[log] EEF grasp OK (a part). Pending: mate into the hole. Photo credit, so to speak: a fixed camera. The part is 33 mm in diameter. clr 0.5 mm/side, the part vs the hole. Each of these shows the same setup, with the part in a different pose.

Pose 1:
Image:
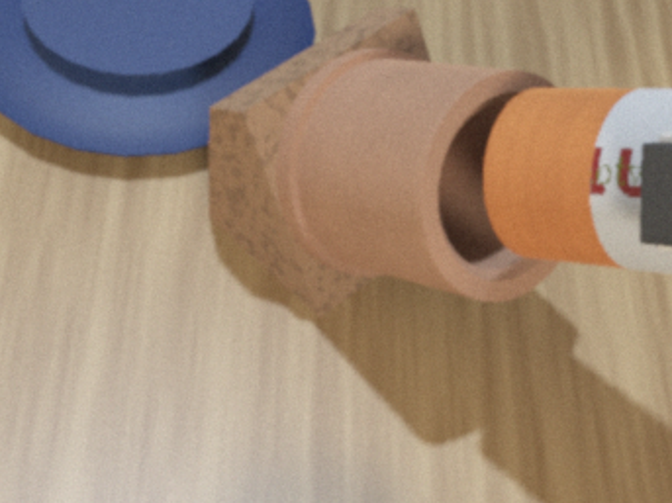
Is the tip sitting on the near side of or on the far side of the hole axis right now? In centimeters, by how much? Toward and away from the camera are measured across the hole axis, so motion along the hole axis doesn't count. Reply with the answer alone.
near side, 0.08 cm
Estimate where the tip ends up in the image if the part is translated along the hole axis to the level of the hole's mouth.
(508, 168)

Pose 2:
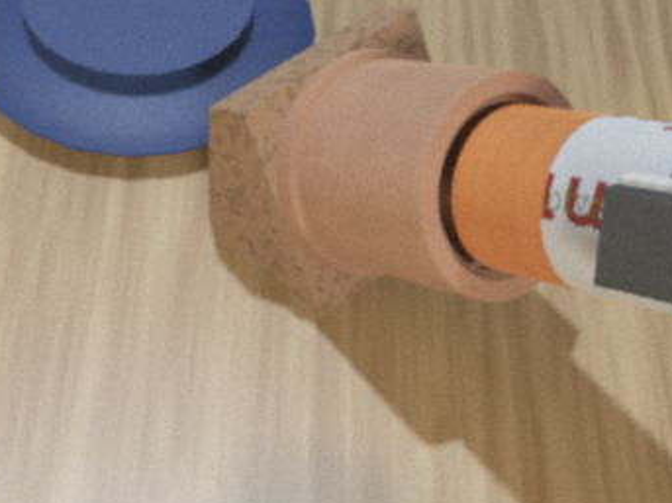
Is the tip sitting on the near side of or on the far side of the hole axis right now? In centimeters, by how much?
near side, 0.01 cm
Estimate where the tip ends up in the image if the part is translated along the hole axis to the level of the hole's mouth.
(508, 187)

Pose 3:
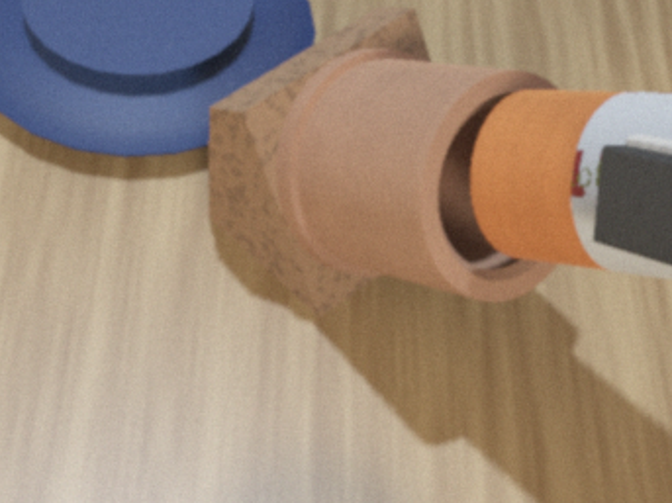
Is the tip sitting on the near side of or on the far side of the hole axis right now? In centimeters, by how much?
near side, 0.05 cm
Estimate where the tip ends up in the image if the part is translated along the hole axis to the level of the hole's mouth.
(509, 171)

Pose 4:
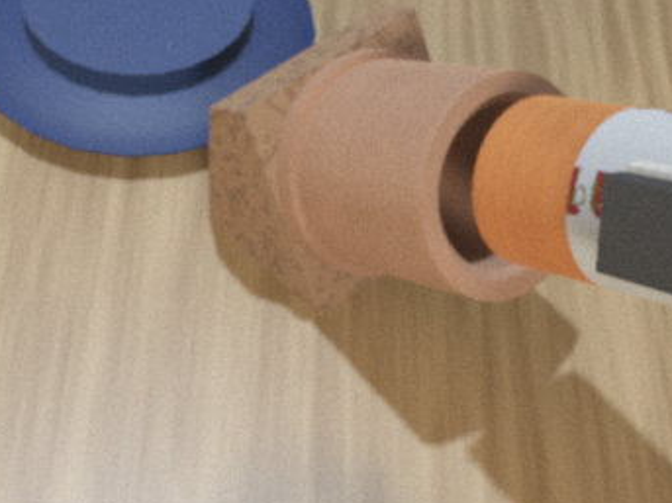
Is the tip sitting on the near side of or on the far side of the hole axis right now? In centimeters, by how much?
near side, 0.24 cm
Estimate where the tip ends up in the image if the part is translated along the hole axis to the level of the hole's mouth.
(502, 175)

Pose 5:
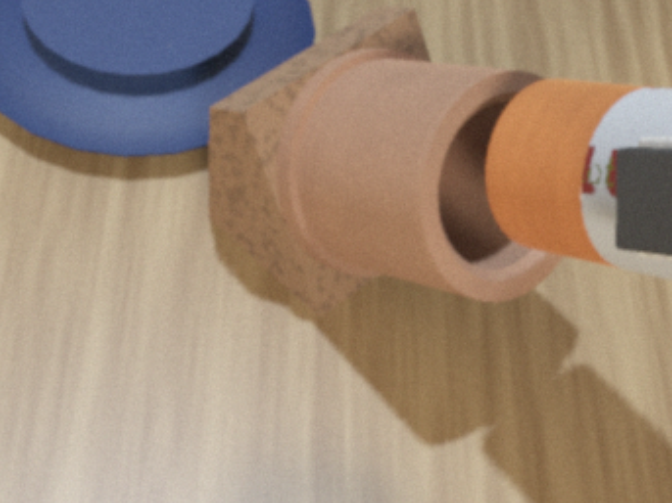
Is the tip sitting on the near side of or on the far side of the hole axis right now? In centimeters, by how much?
near side, 0.08 cm
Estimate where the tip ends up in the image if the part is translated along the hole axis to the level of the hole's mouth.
(510, 158)

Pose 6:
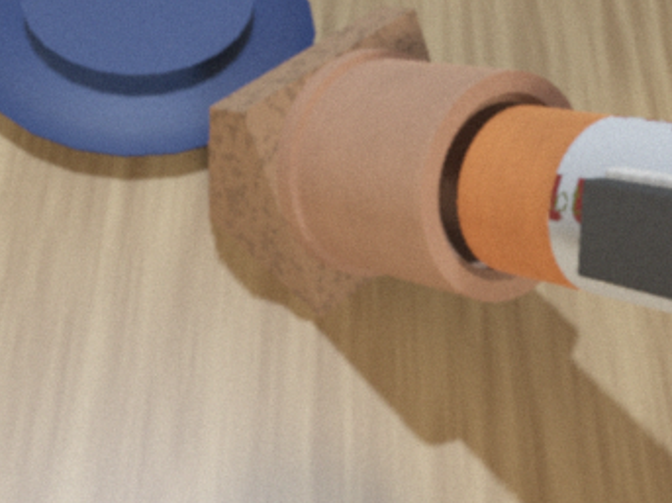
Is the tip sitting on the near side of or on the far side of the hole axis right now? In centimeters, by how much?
0.00 cm
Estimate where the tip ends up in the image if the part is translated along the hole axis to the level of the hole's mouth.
(508, 187)

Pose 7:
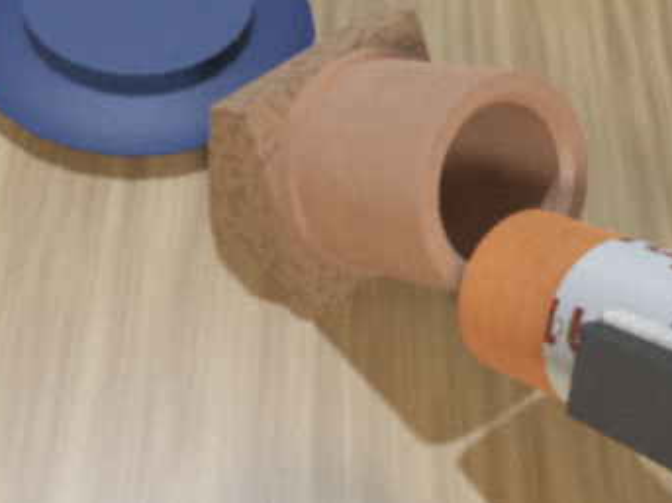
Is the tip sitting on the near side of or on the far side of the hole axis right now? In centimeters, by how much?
far side, 0.57 cm
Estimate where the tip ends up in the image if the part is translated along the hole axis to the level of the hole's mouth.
(506, 286)

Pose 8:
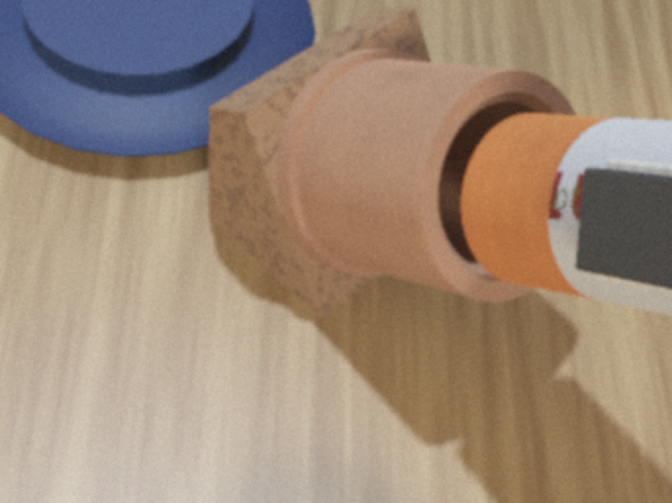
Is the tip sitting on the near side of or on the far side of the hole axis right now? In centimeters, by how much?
near side, 0.28 cm
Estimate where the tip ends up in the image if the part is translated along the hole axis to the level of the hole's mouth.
(497, 193)
